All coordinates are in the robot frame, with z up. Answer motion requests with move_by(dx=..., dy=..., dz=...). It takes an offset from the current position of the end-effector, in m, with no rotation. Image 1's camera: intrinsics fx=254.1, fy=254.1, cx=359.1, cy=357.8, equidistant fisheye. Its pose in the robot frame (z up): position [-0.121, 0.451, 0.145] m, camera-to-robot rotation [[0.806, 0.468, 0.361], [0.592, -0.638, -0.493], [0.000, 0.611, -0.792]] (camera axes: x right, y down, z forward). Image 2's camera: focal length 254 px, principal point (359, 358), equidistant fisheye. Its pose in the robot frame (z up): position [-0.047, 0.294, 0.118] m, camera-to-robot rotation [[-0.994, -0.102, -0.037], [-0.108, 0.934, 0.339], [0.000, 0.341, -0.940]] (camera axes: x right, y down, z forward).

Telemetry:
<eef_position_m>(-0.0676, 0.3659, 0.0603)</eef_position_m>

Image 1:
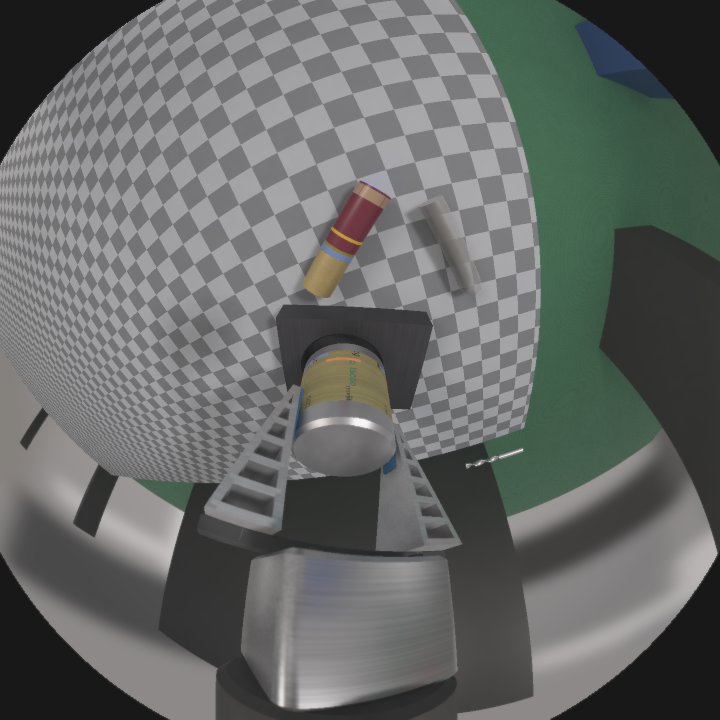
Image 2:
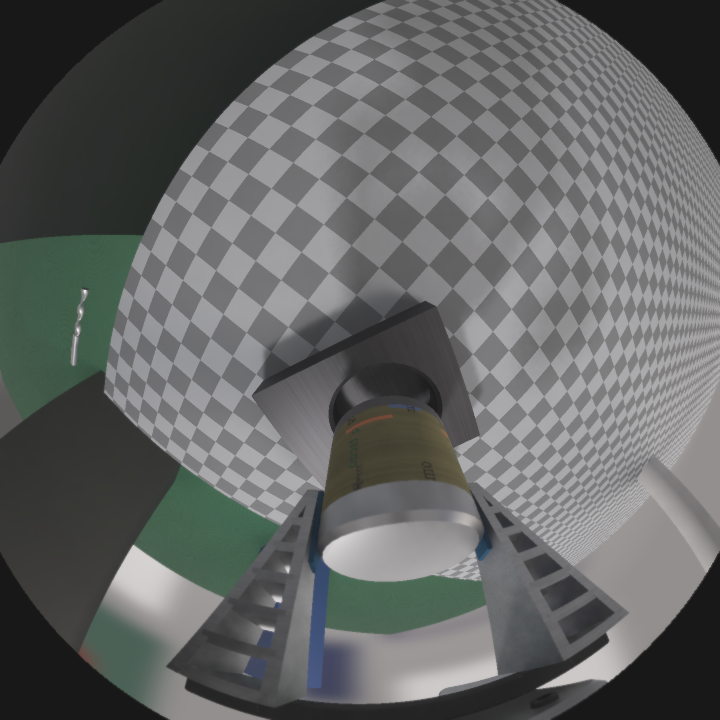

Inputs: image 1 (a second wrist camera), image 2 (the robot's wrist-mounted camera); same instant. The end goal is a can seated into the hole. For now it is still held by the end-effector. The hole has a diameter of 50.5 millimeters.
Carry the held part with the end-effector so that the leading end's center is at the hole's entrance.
move_by(dx=0.0009, dy=-0.0052, dz=-0.0115)
